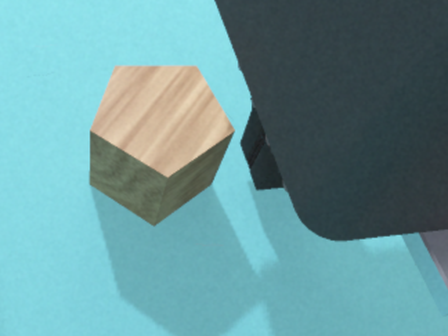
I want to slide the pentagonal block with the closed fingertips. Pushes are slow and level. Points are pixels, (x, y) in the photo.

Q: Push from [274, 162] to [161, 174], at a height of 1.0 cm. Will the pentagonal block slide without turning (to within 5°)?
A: No
